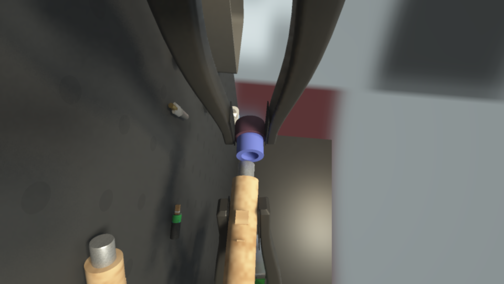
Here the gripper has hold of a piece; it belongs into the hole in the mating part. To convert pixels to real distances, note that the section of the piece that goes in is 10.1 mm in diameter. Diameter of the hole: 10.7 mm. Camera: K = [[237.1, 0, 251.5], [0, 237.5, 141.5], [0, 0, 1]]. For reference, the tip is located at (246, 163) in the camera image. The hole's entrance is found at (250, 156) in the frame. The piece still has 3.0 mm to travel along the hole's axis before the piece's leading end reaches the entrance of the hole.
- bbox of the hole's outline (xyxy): [241, 151, 258, 160]
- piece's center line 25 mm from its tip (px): (243, 204)
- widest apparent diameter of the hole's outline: 17 px
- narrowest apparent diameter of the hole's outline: 8 px
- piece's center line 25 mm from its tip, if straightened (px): (246, 203)
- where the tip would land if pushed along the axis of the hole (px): (246, 159)
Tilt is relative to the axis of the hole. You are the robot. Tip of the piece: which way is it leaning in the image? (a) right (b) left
a
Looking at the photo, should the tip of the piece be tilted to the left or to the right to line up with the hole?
To the left.
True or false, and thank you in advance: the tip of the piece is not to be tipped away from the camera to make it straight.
False
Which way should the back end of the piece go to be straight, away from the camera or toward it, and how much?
Toward the camera, 3 degrees.
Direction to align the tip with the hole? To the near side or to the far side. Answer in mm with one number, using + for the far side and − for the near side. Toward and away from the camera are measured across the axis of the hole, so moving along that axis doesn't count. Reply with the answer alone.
-4.6
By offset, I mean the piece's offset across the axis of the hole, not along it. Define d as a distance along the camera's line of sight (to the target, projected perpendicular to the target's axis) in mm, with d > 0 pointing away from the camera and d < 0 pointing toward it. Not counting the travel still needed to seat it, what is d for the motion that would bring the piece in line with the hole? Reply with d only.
-4.6
